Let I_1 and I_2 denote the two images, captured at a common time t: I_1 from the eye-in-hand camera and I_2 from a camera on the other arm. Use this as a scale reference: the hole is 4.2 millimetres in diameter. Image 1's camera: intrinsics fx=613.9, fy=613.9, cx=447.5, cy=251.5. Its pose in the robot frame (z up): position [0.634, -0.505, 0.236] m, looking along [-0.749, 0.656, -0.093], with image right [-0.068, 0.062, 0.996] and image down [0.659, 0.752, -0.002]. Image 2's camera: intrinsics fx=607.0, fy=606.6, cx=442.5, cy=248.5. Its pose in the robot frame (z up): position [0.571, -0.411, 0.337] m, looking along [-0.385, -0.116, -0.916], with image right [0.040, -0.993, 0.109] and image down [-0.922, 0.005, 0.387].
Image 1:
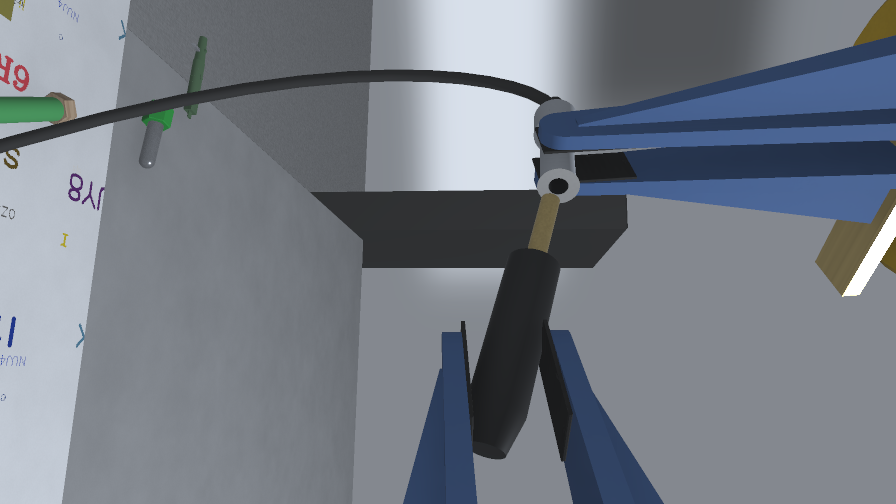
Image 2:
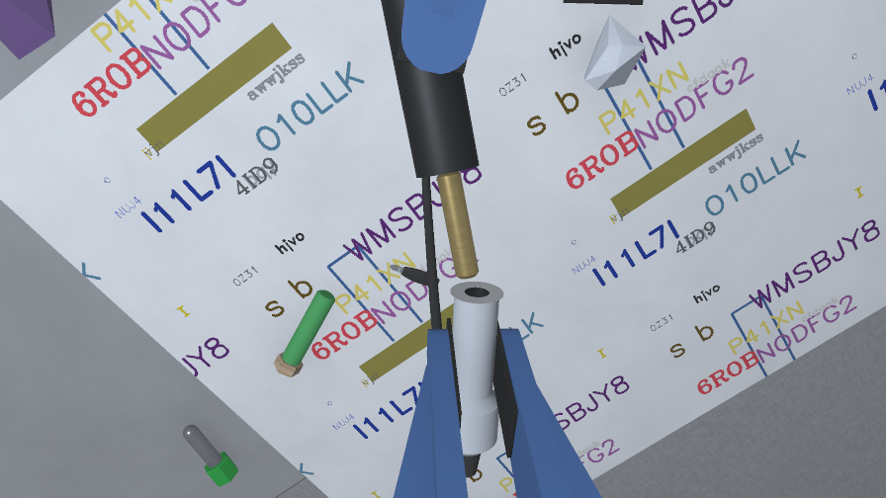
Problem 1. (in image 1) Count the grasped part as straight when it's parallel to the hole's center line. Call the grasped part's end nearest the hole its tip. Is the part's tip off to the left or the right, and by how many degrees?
The right, 12°
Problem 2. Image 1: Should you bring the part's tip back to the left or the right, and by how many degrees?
The left, 12°
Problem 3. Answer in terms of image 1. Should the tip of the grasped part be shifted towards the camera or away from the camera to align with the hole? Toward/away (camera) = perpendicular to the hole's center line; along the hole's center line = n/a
towards
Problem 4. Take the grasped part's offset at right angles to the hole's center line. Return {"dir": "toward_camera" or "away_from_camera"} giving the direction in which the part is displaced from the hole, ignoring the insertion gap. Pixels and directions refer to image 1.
{"dir": "away_from_camera"}
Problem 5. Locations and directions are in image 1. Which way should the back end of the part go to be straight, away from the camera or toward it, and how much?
Toward the camera, 11 degrees.
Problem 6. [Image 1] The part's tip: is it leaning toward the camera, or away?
toward
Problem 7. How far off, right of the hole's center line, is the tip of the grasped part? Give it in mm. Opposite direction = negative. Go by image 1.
-2
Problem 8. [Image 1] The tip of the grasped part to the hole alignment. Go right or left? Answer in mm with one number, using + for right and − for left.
2
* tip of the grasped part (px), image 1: (551, 197)
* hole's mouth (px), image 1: (558, 186)
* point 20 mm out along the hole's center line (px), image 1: (561, 247)
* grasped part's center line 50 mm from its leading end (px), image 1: (494, 417)
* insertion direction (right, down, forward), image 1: [0.11, -0.66, 0.74]
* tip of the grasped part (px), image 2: (467, 276)
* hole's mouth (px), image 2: (476, 292)
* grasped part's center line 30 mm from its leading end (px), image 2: (433, 97)
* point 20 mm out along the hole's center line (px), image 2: (483, 175)
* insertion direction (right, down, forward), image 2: [-0.04, 0.94, 0.35]
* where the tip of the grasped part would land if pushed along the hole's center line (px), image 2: (467, 288)
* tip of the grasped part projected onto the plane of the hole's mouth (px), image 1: (550, 191)
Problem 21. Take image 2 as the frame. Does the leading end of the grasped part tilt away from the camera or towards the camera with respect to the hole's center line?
towards
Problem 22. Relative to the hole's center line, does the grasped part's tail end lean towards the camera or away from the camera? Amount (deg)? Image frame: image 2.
away, 9°
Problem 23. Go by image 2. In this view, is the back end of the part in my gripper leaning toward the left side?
Yes
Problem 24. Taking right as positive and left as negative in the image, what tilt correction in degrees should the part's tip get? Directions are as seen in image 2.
-14°
